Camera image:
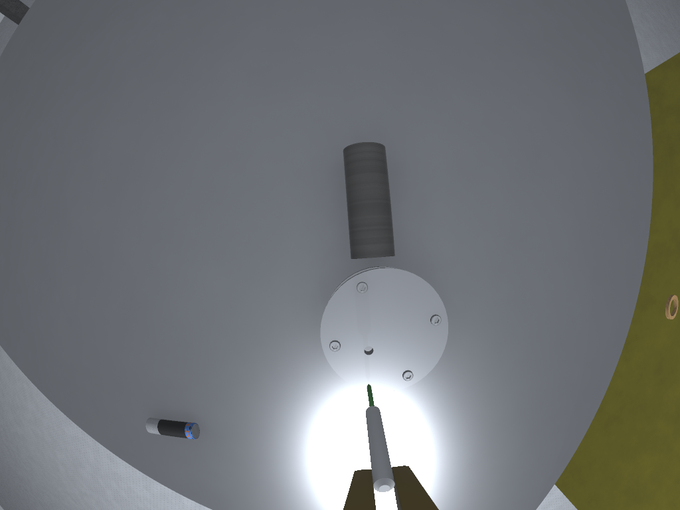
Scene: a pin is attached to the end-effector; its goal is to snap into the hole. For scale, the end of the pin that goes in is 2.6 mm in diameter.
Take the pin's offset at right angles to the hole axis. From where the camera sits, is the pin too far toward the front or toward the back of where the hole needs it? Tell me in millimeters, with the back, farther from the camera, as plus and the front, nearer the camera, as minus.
+21 mm
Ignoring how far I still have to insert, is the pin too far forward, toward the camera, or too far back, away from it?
It's too far back.
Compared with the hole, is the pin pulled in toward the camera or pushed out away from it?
Pushed out
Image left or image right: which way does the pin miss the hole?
Image left
